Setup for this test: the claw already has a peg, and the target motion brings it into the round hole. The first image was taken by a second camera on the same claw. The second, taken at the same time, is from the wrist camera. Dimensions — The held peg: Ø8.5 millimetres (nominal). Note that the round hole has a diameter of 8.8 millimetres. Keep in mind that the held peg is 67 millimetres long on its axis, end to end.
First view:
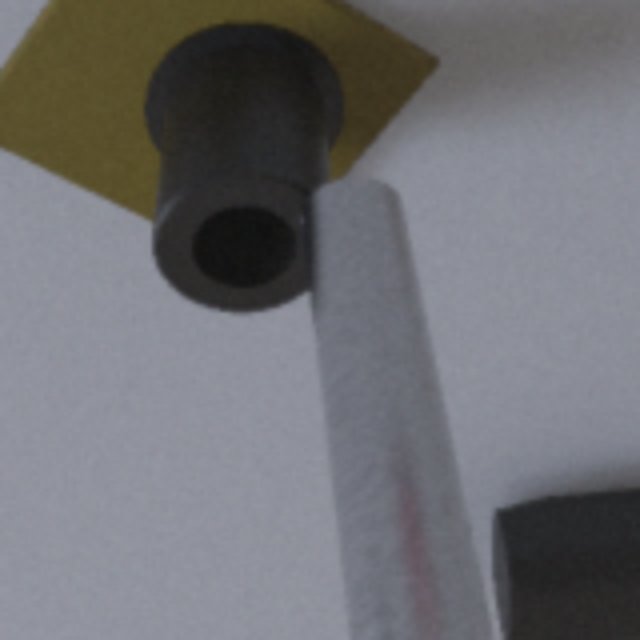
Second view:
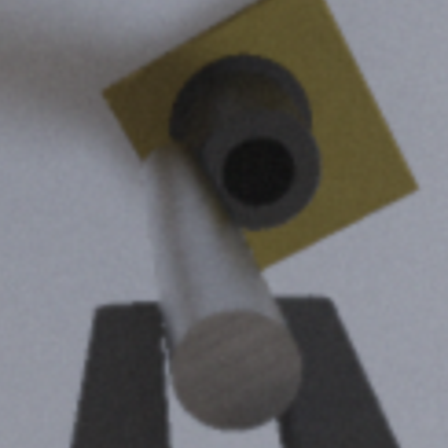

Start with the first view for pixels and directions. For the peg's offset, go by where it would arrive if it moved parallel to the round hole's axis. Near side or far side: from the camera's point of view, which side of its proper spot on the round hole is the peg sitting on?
Near side

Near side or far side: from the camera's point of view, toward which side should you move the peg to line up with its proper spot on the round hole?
Far side

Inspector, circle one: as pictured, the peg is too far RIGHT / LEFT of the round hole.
Right

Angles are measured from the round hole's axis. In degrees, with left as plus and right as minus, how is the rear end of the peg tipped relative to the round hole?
-3°

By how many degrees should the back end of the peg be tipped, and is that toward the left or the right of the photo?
3°, toward the left.

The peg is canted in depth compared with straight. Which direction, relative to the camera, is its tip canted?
Toward the camera

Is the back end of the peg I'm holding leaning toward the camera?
No.
